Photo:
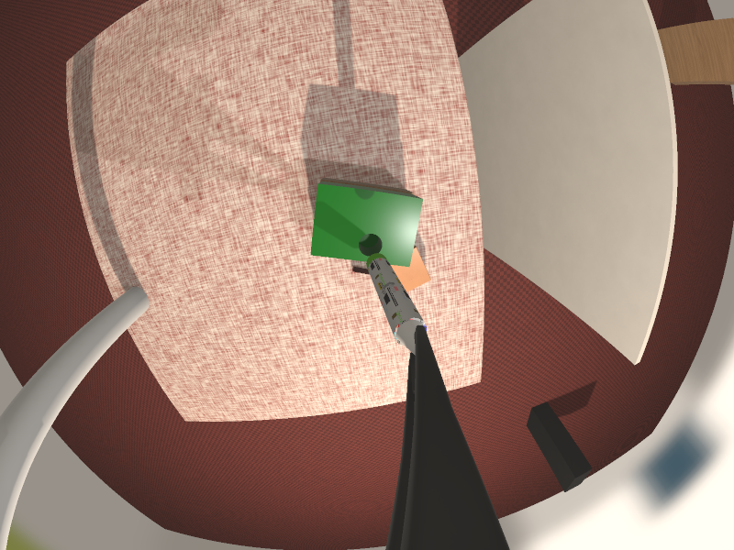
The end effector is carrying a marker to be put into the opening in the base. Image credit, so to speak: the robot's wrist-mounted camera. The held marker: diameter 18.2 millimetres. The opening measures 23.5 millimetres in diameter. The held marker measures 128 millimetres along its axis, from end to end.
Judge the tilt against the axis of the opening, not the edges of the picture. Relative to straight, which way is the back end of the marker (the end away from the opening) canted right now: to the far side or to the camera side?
Far side
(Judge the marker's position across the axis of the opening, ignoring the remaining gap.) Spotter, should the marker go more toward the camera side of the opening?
Yes
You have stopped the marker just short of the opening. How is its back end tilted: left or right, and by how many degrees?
Right, 4°
